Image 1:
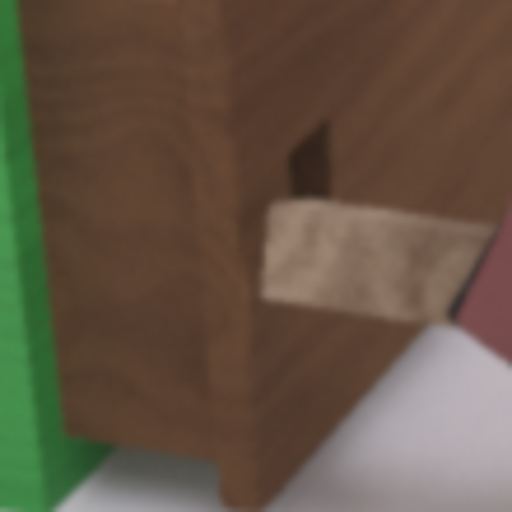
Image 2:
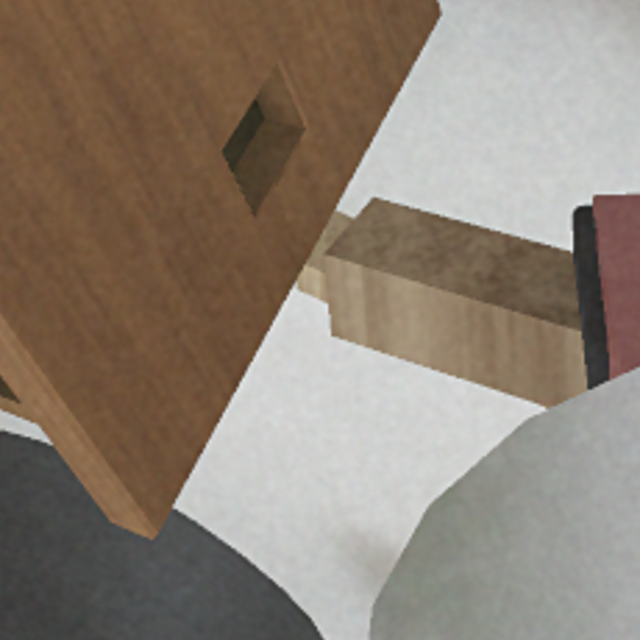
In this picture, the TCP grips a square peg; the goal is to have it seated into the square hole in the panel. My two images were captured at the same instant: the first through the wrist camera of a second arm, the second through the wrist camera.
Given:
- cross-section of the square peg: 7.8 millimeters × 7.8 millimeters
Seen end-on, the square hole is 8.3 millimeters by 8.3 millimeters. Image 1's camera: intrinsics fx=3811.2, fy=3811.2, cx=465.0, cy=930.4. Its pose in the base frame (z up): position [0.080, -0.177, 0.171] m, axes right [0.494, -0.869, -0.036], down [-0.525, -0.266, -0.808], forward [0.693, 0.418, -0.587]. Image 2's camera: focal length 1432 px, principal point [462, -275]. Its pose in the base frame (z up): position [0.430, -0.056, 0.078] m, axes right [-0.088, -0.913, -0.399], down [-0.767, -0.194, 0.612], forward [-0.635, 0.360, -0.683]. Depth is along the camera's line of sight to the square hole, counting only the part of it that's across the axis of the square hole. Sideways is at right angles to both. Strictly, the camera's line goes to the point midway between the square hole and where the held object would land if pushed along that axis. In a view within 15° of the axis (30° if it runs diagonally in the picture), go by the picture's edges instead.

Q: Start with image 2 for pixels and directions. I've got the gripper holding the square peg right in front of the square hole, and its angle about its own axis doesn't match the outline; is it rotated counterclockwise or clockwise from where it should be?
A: It's rotated 21° clockwise from where it should be.

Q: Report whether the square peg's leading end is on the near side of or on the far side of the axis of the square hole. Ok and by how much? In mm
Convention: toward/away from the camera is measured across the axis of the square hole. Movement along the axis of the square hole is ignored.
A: 12.1 mm to the far side

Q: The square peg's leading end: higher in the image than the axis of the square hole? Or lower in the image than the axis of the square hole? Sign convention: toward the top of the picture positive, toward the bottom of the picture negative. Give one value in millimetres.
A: -7.2
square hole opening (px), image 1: [312, 181]
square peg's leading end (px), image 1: [284, 248]
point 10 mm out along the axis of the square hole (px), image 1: [417, 196]
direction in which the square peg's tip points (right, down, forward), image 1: [-0.92, -0.20, 0.33]
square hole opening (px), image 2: [267, 139]
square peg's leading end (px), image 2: [352, 265]
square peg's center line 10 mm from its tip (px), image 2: [463, 298]
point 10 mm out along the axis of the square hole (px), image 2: [381, 169]
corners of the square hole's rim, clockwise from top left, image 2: [279, 62], [308, 129], [256, 217], [223, 150]
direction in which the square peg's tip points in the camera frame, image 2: [-0.89, -0.10, 0.44]
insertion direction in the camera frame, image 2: [-0.89, -0.10, 0.44]
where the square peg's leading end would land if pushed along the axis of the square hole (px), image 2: [312, 252]
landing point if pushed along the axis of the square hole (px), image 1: [243, 241]

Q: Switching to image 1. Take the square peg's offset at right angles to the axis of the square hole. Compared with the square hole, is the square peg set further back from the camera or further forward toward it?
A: Further forward
